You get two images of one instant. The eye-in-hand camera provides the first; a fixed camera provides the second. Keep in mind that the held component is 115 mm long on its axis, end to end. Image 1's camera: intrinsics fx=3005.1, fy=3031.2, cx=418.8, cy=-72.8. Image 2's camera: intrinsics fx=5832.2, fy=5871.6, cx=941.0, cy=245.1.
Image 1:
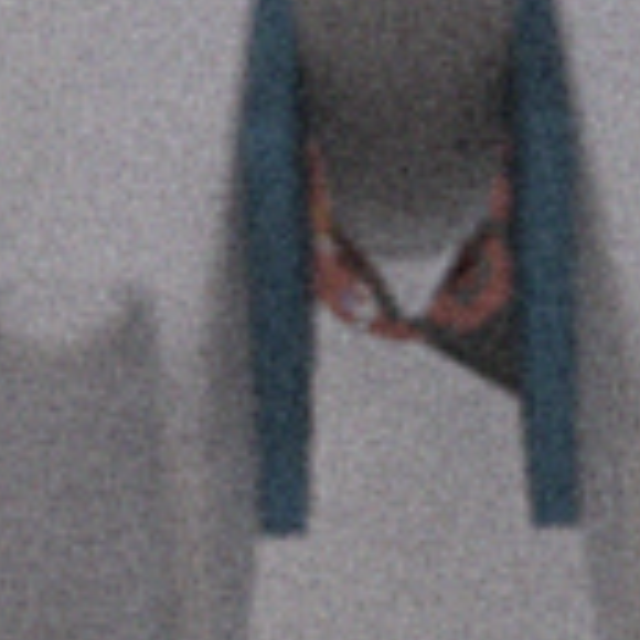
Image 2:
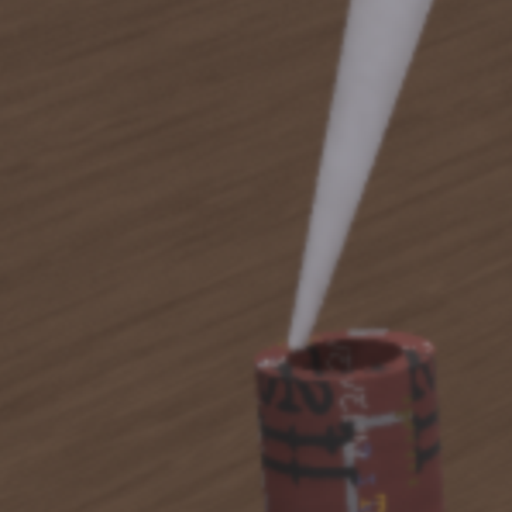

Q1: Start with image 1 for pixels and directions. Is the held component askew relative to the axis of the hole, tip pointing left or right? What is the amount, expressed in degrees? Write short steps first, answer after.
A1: Tip at x=413, y=306
50 mm back along its center line: x=408, y=147
If it were straight, that would be at x=359, y=484
The difference has a component of 45.0 px right
At about 17.98 px/mm, that's 45.0 / 17.98 = 2.5 mm
Its tail end leans asin(2.5 / 50) = 3° that way, so its tip points left
=> 3° left

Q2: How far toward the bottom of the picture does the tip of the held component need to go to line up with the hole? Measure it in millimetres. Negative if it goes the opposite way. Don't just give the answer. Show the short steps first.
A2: Tip at x=413, y=306, hole at x=409, y=217
Gap along the axis ≈ 2.2 mm
Pushed straight in, it lands at x=414, y=300
Its miss has a component of 82.1 px toward the bottom of the picture
Scale that way ≈ 13.79 px/mm
Offset = 82.1 / 13.79 = 6.0 mm
=> -6.0

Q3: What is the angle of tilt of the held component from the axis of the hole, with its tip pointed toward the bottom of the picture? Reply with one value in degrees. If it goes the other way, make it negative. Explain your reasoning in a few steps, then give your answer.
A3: Tip at x=413, y=306
50 mm back along its center line: x=408, y=147
If it were straight, that would be at x=359, y=484
The difference has a component of 325.5 px toward the top of the picture
At about 17.96 px/mm, that's 325.5 / 17.96 = 18.1 mm
Its tail end leans asin(18.1 / 50) = 21° that way, so its tip points toward the bottom of the picture
=> +21

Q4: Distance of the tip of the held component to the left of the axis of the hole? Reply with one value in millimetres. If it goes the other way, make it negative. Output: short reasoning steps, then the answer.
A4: Tip at x=413, y=306, hole at x=409, y=217
Gap along the axis ≈ 2.2 mm
Pushed straight in, it lands at x=414, y=300
Its miss has a component of 5.2 px right
Scale that way ≈ 13.79 px/mm
Offset = 5.2 / 13.79 = 0.4 mm
=> -0.4
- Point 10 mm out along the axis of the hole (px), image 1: x=400, y=242
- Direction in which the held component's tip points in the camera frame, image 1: [0.00, 0.30, 0.96]
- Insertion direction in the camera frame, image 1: [0.06, -0.07, 1.00]
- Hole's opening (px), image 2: x=344, y=355
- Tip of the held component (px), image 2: x=296, y=346
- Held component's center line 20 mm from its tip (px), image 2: x=349, y=152
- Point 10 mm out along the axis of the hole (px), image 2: x=337, y=258
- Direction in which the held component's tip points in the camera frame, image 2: [-0.27, 0.96, 0.05]
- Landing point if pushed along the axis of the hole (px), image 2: x=297, y=368
